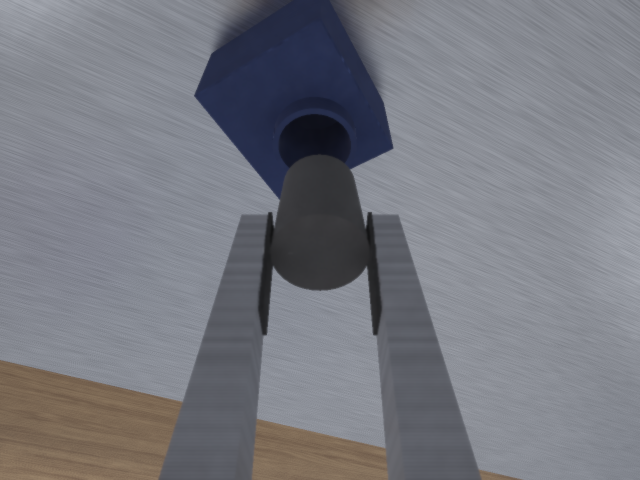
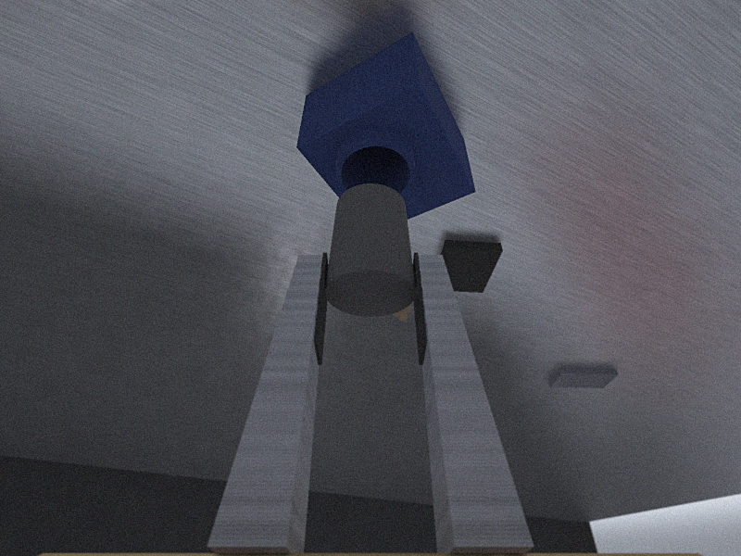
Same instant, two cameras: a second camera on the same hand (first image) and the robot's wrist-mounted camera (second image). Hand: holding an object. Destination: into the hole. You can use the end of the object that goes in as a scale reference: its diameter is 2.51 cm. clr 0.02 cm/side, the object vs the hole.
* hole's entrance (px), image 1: (314, 147)
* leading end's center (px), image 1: (319, 186)
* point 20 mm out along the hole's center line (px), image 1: (314, 181)
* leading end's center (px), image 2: (371, 208)
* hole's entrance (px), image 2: (375, 175)
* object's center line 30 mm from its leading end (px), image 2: (370, 283)
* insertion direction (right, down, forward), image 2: [0.00, -0.79, 0.62]
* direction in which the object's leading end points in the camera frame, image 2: [0.01, -0.84, 0.55]
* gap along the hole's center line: 20.1 mm
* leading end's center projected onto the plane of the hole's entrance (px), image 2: (371, 170)
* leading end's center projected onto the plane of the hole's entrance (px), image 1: (319, 152)
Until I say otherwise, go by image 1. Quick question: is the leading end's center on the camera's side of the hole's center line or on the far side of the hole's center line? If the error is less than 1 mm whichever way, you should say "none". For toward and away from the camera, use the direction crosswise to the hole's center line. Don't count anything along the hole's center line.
far side
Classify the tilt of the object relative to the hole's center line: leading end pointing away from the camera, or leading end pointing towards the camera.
away
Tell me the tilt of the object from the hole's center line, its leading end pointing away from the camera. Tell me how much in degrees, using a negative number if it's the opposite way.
5
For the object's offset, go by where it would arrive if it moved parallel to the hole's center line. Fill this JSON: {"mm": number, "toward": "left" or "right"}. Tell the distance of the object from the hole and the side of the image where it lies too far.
{"mm": 1.6, "toward": "right"}
